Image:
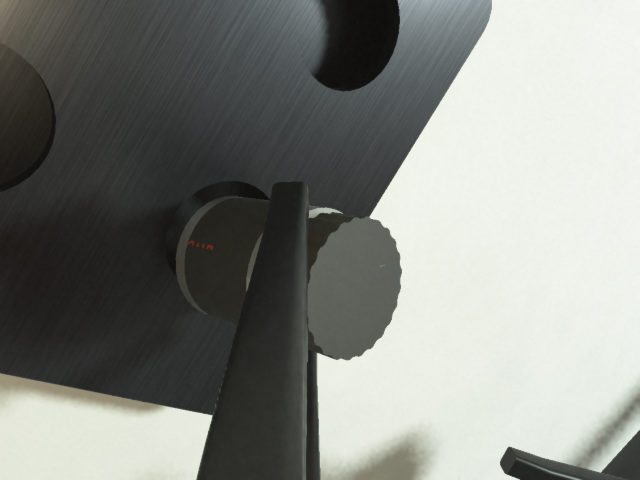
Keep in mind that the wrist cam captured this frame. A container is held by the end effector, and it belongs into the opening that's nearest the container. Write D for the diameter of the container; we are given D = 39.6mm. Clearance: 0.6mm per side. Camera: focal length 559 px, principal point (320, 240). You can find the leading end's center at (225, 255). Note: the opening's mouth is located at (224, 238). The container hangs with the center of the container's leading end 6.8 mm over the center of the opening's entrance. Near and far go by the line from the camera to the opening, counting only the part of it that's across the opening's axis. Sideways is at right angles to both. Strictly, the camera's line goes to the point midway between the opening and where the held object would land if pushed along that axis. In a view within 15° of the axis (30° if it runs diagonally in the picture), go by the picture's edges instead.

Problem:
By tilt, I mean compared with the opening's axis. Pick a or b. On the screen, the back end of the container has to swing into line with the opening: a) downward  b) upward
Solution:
a

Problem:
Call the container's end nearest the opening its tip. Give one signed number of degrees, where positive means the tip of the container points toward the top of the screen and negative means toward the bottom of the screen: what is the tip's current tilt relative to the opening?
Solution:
-18

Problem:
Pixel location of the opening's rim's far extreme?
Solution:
(258, 272)

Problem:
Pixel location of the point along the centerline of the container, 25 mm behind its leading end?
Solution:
(275, 268)

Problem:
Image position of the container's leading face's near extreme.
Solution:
(190, 222)

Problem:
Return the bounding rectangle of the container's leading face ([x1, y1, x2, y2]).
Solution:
[178, 202, 267, 308]

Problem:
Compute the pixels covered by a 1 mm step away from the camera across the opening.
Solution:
2.5

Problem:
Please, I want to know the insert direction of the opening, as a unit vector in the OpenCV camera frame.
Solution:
[-0.53, -0.38, 0.76]

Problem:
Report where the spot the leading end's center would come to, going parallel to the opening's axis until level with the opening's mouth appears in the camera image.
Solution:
(217, 247)

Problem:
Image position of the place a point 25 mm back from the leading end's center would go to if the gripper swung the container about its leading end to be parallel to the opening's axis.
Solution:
(259, 290)

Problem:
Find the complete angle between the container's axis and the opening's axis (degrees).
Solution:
18
